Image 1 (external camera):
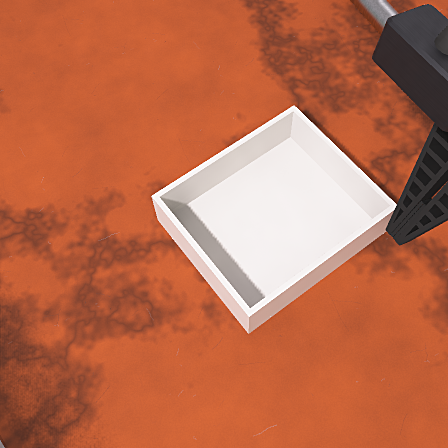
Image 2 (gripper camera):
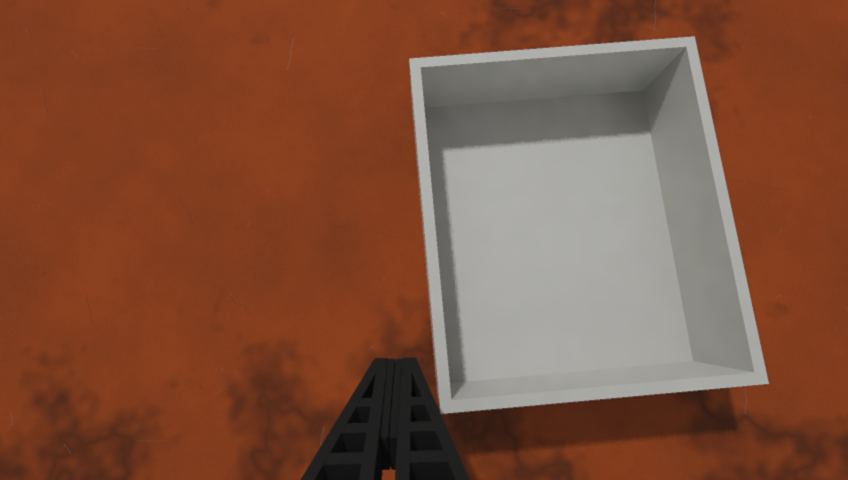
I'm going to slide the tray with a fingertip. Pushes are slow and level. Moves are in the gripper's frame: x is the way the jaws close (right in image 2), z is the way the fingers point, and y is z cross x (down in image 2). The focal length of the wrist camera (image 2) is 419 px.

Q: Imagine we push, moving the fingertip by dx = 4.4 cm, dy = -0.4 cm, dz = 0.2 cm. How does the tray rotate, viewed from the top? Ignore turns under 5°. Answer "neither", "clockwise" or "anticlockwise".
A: anticlockwise

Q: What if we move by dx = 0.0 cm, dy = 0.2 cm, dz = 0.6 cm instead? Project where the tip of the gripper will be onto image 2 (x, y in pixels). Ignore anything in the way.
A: [397, 366]

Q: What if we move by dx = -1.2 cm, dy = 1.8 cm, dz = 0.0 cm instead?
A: [365, 413]

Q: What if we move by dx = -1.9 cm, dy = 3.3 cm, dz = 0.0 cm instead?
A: [349, 444]

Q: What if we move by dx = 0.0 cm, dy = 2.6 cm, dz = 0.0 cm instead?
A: [398, 429]

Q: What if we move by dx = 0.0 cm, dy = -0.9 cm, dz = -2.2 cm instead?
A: [390, 395]

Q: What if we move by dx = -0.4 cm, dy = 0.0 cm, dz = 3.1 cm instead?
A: [389, 324]

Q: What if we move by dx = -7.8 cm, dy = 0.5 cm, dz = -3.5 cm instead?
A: [105, 477]
